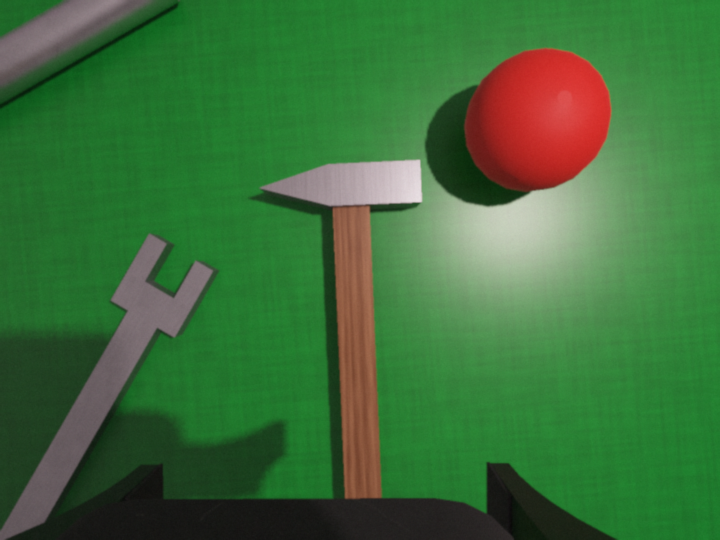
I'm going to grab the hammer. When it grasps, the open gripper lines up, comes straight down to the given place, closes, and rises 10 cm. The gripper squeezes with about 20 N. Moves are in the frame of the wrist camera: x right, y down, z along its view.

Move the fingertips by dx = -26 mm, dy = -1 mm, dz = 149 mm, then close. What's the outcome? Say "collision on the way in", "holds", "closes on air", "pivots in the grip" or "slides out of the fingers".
collision on the way in

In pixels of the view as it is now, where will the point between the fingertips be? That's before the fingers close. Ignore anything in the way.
[300, 364]

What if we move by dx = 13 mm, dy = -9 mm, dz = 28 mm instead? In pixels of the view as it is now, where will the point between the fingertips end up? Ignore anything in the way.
[373, 422]

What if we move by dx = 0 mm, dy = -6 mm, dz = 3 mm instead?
[325, 465]

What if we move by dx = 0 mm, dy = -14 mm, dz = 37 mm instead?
[333, 398]
